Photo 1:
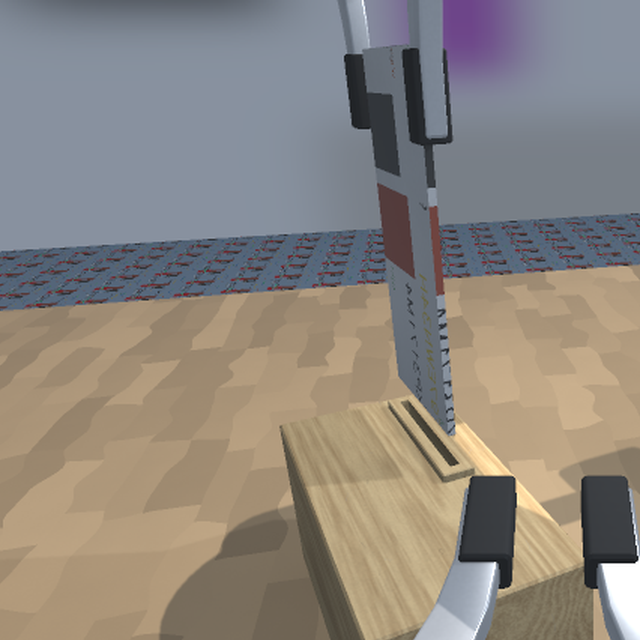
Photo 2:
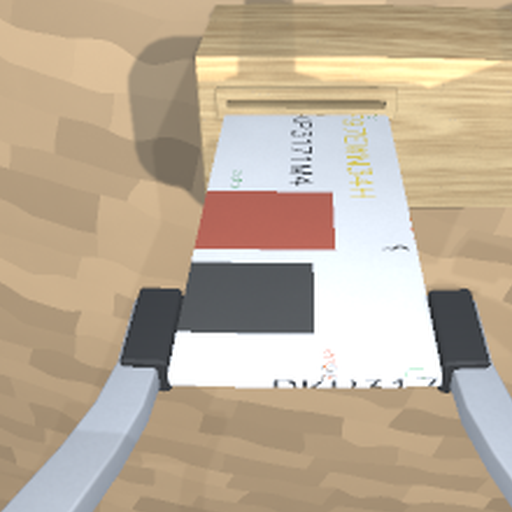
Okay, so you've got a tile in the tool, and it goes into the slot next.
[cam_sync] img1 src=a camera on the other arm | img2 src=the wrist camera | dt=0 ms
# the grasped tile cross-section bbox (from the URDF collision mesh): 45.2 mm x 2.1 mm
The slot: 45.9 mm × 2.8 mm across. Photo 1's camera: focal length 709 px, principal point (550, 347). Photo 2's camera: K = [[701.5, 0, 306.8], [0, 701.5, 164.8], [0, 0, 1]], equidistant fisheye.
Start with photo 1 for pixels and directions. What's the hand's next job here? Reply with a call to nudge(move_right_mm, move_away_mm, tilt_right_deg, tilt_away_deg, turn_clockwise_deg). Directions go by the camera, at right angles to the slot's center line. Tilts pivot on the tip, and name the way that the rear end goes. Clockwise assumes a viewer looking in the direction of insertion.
nudge(0.0, 0.0, 0, 0, 0)
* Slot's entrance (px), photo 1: (427, 430)
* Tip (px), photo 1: (424, 403)
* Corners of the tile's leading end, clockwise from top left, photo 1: (398, 377), (404, 375), (455, 434), (448, 436)
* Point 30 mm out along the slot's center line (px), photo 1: (418, 335)
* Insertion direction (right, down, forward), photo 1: [0.02, 0.93, 0.37]
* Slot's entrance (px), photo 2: (306, 104)
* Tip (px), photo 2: (306, 118)
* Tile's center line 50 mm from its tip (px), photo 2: (305, 222)
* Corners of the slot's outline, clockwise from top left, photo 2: (226, 99), (386, 100), (385, 109), (227, 108)
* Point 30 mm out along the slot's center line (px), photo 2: (306, 156)
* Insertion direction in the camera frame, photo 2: [0.00, -0.51, 0.86]
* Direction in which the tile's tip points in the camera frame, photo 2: [0.00, -0.51, 0.86]
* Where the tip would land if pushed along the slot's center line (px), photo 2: (306, 104)
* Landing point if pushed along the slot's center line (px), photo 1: (427, 430)
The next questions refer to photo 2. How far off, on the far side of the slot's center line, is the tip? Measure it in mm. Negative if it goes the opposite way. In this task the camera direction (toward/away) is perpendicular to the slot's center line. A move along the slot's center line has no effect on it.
0.0
